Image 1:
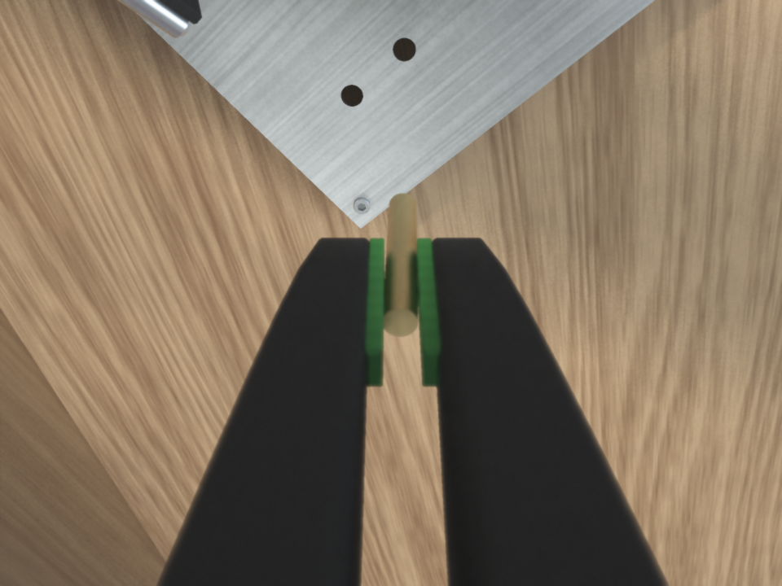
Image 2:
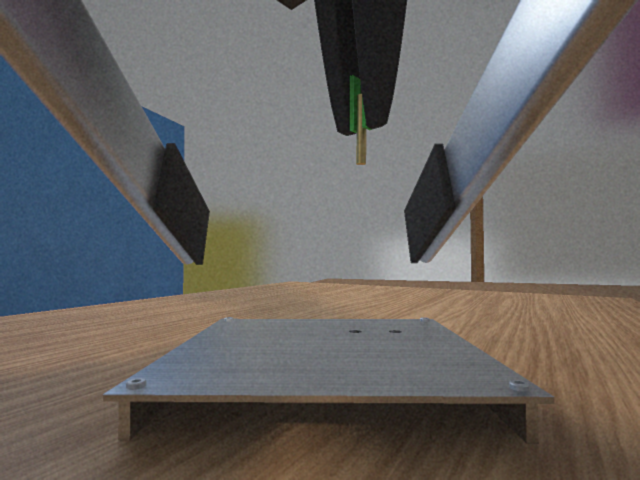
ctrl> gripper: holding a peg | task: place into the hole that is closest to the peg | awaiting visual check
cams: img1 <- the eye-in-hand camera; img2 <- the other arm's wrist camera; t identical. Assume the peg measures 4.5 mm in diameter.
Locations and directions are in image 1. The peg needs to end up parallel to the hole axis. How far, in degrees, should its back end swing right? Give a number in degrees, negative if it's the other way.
1.4
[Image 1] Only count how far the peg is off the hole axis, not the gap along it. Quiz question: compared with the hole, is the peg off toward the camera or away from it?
Away from it
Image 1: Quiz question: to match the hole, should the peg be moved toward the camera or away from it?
Toward it
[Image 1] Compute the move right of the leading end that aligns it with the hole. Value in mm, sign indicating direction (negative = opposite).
2
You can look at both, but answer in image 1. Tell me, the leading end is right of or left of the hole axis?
left
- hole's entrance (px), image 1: x=404, y=49
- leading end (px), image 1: x=402, y=205
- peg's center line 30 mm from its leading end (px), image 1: x=400, y=318
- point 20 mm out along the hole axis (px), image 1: x=405, y=76
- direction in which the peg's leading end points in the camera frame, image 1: [0.02, -0.58, 0.81]
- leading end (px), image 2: x=361, y=164
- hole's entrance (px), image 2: x=355, y=331
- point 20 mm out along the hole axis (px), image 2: x=355, y=285
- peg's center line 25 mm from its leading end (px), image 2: x=361, y=108
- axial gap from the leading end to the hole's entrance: 74 mm
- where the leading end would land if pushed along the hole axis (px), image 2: x=361, y=330
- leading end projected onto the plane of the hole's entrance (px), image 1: x=398, y=62
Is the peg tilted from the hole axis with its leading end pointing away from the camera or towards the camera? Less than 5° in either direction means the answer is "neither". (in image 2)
neither
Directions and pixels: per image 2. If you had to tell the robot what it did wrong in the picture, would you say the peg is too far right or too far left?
I'd say it's too far right.
